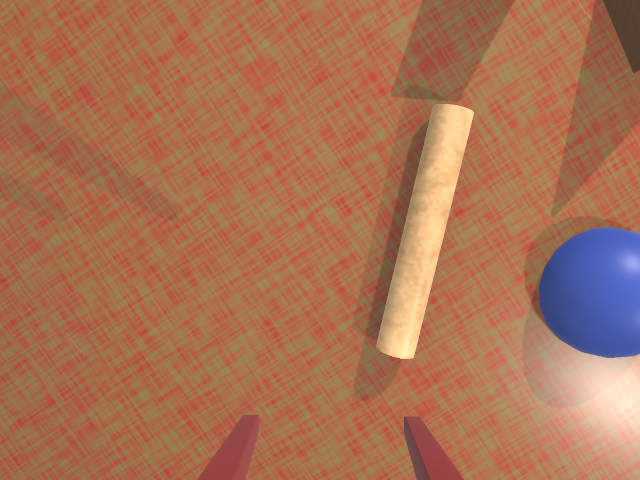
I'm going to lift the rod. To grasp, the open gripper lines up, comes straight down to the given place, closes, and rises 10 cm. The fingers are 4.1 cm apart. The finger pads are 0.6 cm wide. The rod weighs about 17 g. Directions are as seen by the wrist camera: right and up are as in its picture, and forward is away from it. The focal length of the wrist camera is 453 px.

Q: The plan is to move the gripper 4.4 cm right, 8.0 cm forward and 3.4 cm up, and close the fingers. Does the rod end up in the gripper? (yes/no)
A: yes

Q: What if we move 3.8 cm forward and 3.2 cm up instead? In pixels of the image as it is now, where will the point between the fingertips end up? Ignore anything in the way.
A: (328, 293)

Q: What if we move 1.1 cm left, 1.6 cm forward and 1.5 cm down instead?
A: (294, 447)

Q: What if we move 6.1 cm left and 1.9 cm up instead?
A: (116, 355)

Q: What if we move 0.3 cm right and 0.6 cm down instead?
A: (341, 444)

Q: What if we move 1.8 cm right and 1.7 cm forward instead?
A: (386, 401)

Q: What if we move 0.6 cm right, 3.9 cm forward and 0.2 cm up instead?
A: (344, 375)

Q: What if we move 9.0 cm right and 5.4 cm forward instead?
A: (552, 368)
